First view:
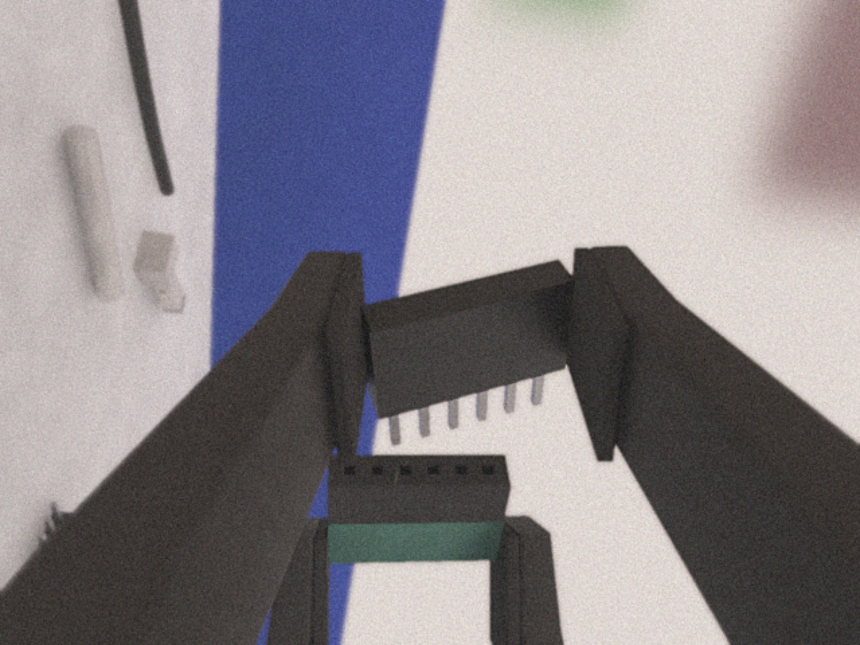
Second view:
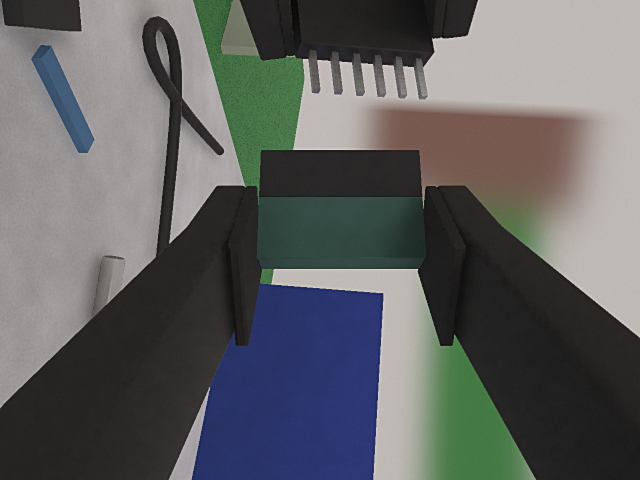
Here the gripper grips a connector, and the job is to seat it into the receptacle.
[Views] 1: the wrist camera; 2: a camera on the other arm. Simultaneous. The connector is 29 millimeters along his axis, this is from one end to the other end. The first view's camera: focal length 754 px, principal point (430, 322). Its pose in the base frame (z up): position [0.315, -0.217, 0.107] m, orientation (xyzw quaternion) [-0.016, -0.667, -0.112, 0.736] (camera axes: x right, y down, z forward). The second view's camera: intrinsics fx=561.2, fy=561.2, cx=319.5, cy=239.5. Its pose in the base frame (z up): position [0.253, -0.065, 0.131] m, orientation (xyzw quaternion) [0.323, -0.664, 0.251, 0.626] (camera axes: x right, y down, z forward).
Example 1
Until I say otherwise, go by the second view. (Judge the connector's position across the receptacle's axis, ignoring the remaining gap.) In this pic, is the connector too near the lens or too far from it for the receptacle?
Too near
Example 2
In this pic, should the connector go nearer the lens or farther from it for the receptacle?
Farther
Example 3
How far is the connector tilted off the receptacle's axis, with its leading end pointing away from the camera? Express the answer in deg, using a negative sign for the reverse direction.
3
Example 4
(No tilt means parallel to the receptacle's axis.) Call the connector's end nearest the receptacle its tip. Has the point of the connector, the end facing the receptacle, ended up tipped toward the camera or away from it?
Away from it
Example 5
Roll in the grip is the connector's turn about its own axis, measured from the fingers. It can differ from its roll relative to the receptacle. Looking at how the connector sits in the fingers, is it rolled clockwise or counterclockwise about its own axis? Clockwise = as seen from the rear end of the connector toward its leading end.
Counterclockwise
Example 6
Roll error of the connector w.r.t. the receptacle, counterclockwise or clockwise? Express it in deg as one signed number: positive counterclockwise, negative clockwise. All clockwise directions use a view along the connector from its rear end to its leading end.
15
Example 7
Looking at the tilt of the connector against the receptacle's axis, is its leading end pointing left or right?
Right
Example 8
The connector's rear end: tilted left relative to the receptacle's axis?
Yes
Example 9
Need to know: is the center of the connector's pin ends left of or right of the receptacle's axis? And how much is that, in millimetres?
Right, 7 mm
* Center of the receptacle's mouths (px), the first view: (419, 469)
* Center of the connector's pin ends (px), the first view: (467, 421)
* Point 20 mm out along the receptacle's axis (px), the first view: (426, 391)
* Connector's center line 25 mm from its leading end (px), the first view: (469, 311)
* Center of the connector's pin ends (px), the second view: (371, 94)
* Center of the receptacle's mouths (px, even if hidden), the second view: (339, 157)
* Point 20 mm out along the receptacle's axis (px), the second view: (338, 79)
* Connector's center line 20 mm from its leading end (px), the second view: (360, 18)
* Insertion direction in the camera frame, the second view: [0.00, 0.94, -0.33]
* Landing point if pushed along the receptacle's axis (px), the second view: (373, 153)
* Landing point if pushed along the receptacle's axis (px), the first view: (459, 477)
